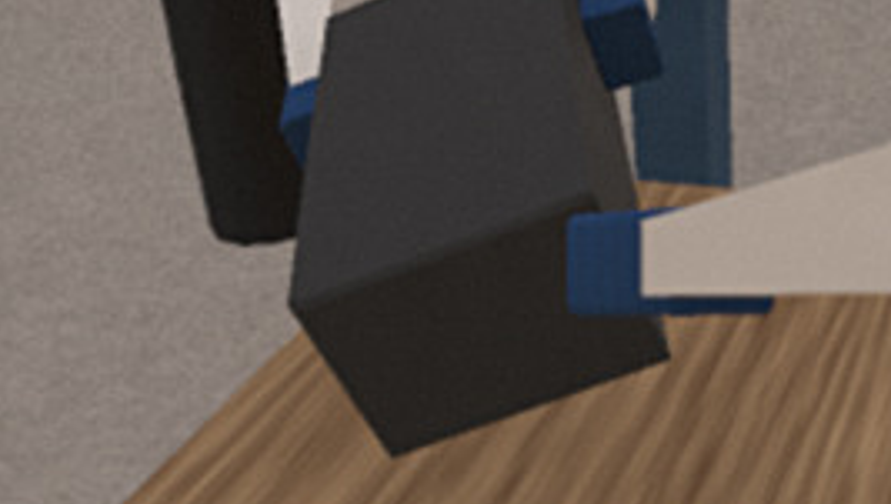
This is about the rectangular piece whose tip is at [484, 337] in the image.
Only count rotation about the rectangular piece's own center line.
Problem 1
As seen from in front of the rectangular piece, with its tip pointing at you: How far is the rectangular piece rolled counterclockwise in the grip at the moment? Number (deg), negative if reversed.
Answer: 3
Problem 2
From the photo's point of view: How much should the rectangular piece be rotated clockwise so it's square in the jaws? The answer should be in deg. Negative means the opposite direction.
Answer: 3
